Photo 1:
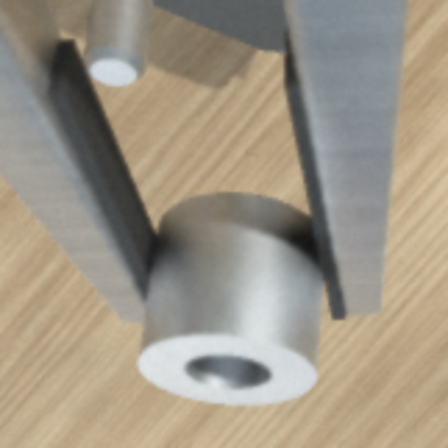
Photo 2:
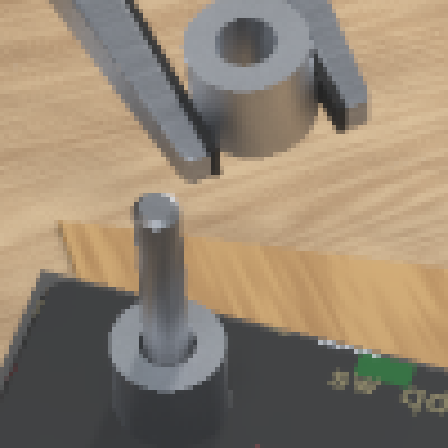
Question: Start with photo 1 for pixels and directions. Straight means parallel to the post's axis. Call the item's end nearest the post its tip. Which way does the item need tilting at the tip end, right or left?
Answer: Left

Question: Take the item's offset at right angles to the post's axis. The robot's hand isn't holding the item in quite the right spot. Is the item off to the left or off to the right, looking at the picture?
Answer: It's off to the right.
